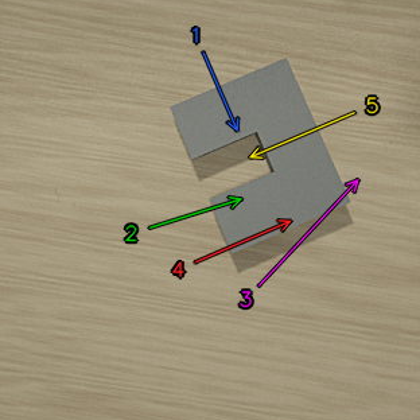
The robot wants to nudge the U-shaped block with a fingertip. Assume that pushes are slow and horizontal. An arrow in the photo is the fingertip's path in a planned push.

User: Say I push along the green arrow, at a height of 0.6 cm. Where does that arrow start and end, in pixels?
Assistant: From [149, 227] to [240, 199]

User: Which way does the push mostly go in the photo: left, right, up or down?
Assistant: right

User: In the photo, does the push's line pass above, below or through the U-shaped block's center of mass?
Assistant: Below it

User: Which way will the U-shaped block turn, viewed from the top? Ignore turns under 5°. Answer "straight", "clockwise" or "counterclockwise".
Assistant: counterclockwise
